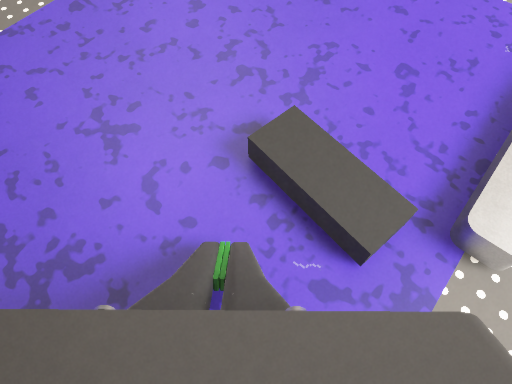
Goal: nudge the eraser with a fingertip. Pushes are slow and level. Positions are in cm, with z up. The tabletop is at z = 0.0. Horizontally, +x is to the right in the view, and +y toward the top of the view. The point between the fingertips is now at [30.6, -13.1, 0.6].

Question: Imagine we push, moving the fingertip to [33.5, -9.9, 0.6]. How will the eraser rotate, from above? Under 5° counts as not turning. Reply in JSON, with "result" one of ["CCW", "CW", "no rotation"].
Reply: {"result": "CW"}
